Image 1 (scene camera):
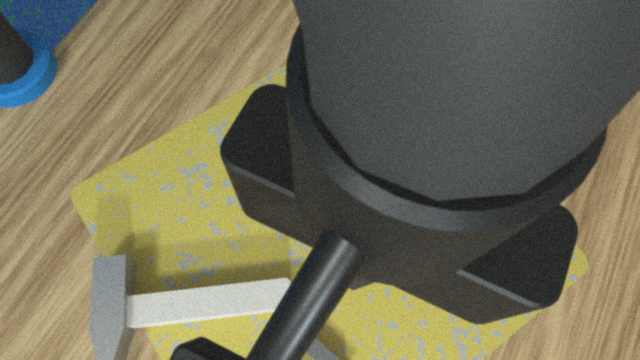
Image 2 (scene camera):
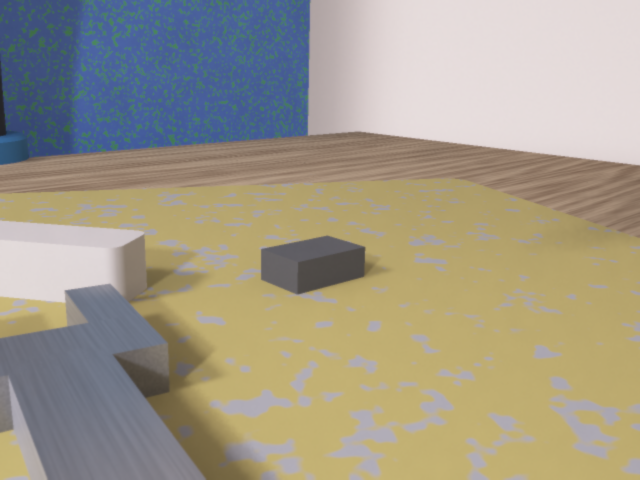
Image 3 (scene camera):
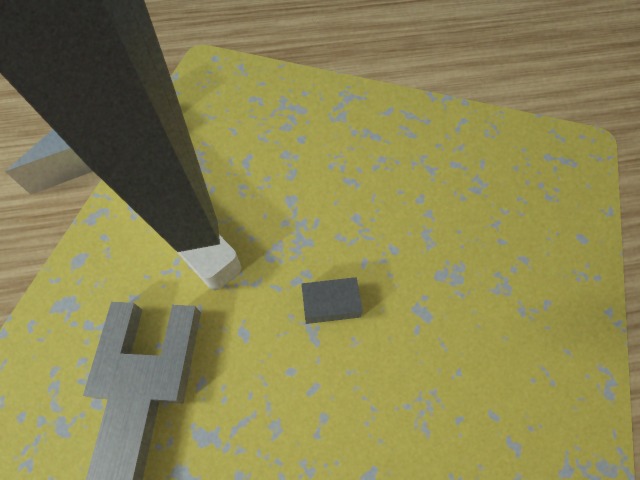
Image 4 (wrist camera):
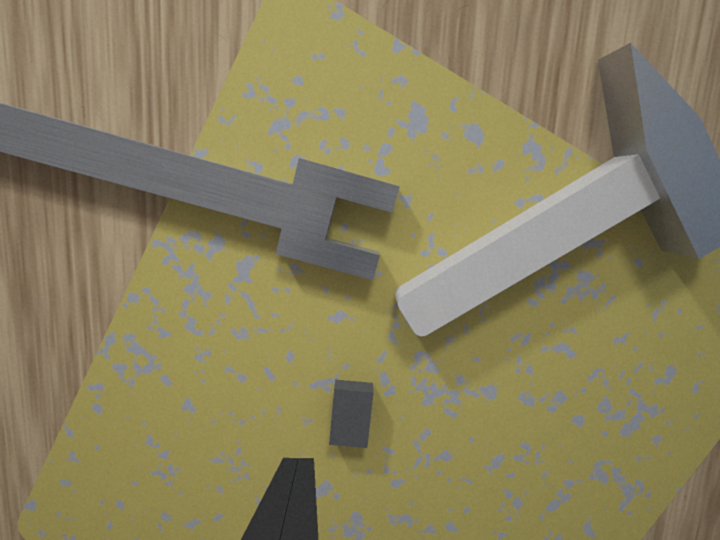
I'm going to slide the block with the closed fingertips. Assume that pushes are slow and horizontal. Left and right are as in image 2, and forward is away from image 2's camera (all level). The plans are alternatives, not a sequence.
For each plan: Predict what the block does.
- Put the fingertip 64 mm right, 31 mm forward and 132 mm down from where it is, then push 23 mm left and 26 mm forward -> It slides, and turns counterclockwise by about 30° (seen from above).
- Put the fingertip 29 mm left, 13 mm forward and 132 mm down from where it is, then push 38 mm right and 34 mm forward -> It slides, and turns clockwise by about 10° (seen from above).
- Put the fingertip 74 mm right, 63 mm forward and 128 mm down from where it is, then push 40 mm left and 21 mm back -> It slides, and turns clockwise by about 25° (seen from above).
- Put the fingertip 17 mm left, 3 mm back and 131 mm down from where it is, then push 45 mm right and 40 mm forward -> It slides, and turns counterclockwise by about 20° (seen from above).
